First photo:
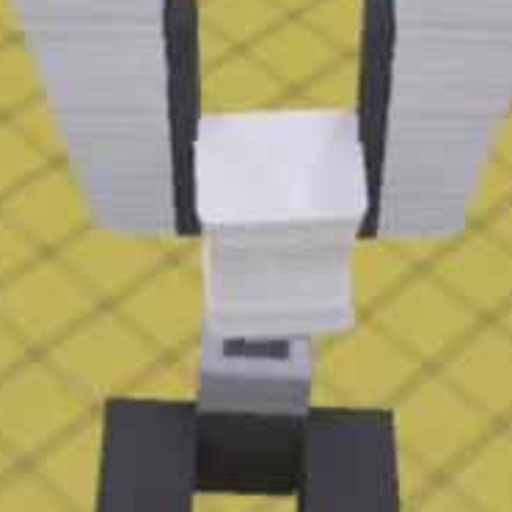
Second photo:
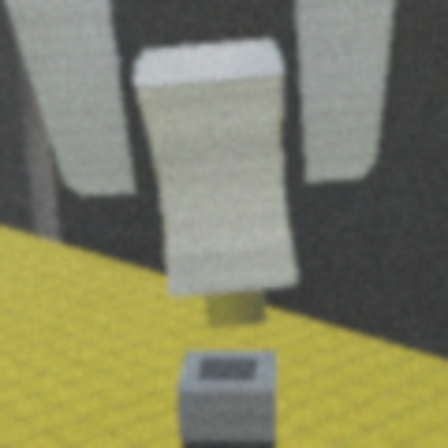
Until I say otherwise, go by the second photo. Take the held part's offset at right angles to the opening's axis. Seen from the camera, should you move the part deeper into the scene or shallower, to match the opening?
Deeper

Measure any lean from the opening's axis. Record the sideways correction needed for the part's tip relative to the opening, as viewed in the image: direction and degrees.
Left, 4°

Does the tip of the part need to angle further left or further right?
Further left

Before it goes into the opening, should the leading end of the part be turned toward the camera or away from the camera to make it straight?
toward

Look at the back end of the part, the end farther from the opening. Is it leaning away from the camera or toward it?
Toward it

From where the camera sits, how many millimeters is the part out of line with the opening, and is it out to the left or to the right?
1.1 mm, to the right

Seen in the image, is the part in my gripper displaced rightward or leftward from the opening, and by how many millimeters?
Rightward, 1.1 mm

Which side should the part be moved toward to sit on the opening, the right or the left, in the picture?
left
